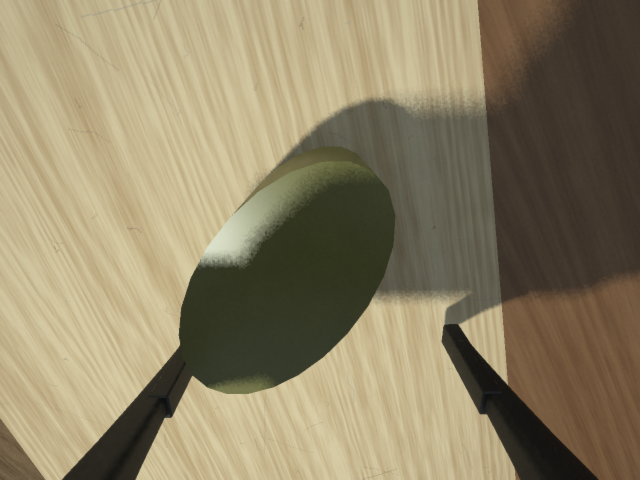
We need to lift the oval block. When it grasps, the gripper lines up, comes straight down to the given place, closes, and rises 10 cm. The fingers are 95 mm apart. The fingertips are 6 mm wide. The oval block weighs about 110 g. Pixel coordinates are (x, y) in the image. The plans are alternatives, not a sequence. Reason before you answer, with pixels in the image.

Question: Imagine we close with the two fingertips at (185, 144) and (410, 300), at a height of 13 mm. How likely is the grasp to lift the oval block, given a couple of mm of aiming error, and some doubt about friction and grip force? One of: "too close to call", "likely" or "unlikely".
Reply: Way in: clear.
The fingers overlap it by 29 mm from their tips.
Width at the pads: 44 mm
Once gripped, the pads press on it about 5° from head-on.
Weight: about 110 g
Center of mass: (287, 262), 11 mm horizontally from the middle of where it's gripped
The pads can hold that.
Answer: likely

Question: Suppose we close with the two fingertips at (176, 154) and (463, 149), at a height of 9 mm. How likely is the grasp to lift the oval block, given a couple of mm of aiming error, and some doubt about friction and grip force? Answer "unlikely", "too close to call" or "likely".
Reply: Way in: clear.
The fingers overlap it by 32 mm from their tips.
They only catch its edge, so the first finger pushes it aside.
Answer: unlikely

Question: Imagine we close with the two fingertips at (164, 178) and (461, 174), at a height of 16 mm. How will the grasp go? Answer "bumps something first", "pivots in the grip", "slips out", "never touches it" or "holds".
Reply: Way in: clear.
The fingers overlap it by 26 mm from their tips.
They meet a corner or a slope.
That's too steep for friction to hold.
Answer: slips out

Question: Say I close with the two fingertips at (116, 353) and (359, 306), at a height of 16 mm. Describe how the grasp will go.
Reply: Way in: clear.
The fingers overlap it by 25 mm from their tips.
They meet a corner or a slope.
That's too steep for friction to hold.
Answer: It slips out as the fingers close.

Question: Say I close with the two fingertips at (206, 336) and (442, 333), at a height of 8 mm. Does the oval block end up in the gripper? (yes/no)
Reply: Way in: clear.
The fingers overlap it by 33 mm from their tips.
They only catch its edge, so the first finger pushes it aside.
Answer: no

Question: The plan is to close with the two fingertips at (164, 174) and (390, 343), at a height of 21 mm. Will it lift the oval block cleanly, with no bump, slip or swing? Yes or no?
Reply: Way in: clear.
The fingers overlap it by 20 mm from their tips.
Width at the pads: 45 mm
Once gripped, the pads press on it head-on.
Weight: about 110 g
Center of mass: (287, 262), 1 mm horizontally from the middle of where it's gripped
The pads can hold that.
Answer: Yes
